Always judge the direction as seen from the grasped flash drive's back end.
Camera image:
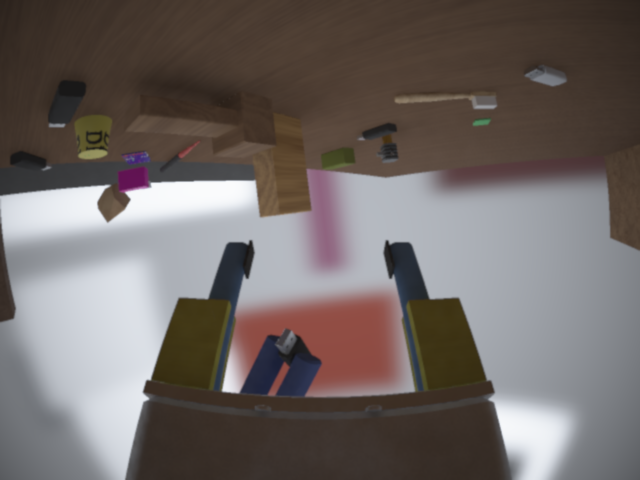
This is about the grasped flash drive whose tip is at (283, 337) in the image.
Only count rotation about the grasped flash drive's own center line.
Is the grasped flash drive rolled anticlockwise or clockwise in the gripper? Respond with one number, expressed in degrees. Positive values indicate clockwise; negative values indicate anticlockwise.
9.4
